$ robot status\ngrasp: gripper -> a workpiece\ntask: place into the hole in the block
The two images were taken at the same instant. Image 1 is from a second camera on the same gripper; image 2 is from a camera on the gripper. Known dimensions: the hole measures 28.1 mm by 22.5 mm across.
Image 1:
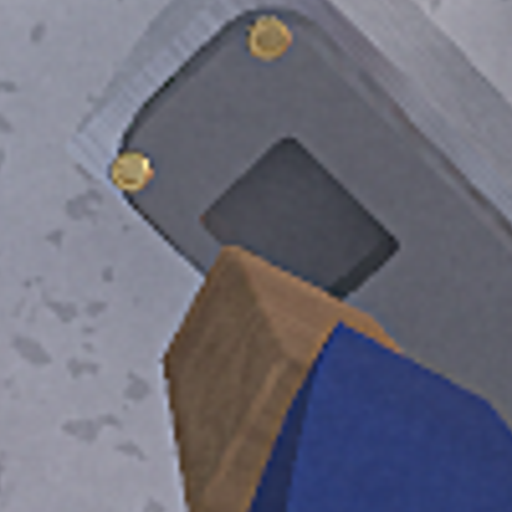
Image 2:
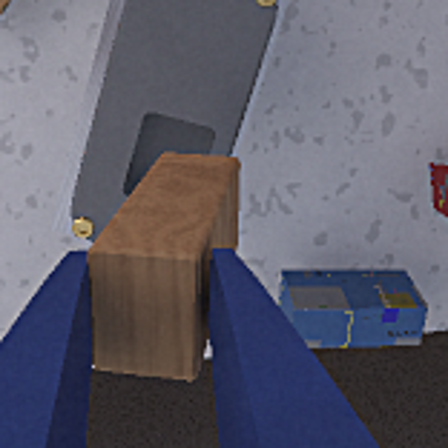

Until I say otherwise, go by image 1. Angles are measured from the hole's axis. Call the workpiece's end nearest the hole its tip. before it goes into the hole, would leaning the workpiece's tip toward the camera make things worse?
no
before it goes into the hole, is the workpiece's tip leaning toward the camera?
no
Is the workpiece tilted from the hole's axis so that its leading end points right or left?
Left
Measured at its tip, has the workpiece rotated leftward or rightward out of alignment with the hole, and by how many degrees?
Leftward, 8°
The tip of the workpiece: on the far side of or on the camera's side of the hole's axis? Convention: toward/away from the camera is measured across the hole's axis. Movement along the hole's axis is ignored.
Far side
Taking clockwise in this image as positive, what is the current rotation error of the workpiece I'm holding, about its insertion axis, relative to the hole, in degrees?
-16°
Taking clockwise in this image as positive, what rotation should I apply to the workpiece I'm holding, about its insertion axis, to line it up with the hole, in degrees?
+16°
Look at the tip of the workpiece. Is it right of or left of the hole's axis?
Left
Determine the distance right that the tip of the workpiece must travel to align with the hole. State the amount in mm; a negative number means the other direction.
2.9
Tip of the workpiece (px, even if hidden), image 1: (270, 342)
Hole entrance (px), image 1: (299, 233)
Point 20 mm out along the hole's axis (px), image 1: (296, 275)
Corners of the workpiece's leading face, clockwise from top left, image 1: (227, 247), (373, 323), (310, 433), (165, 362)
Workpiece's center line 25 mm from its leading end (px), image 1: (291, 387)
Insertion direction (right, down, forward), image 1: [0.02, -0.42, 0.91]
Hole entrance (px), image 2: (168, 162)
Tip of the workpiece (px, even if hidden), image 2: (199, 202)
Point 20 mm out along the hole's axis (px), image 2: (171, 186)
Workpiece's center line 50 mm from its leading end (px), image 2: (161, 279)
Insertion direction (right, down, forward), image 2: [0.01, -0.41, 0.91]
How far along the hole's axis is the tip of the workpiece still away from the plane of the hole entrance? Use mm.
Can't tell exactly at this size: probably 28 to 52 mm. A closer look would settle it.
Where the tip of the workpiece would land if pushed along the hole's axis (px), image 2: (192, 162)
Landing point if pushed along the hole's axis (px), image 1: (278, 267)
